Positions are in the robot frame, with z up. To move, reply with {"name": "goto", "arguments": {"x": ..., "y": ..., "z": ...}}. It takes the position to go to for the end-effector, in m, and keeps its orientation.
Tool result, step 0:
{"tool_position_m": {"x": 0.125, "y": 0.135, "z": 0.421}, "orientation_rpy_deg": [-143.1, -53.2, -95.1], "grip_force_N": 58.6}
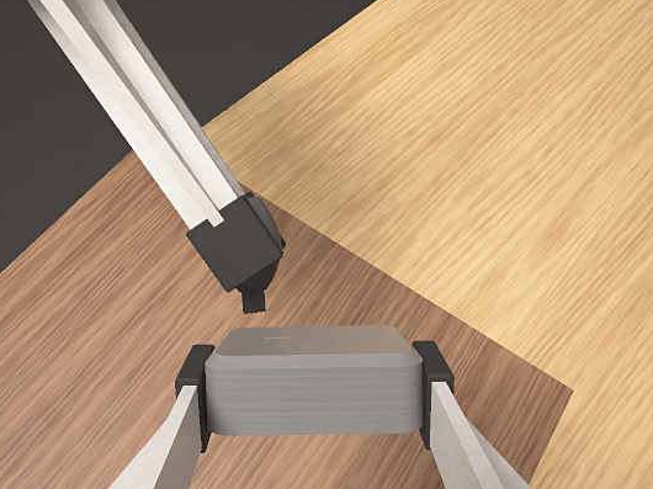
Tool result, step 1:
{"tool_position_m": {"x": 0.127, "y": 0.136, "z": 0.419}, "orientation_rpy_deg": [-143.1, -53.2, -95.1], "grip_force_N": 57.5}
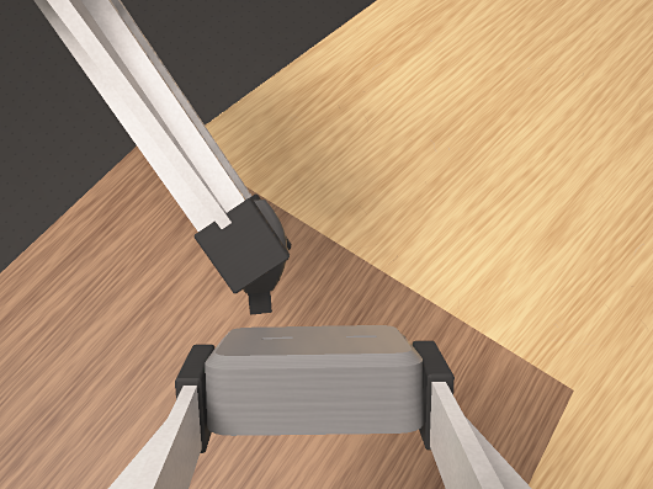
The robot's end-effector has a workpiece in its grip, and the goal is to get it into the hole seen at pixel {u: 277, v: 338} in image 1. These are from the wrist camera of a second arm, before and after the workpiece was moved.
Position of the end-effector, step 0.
{"x": 0.125, "y": 0.135, "z": 0.421}
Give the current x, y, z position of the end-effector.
{"x": 0.127, "y": 0.136, "z": 0.419}
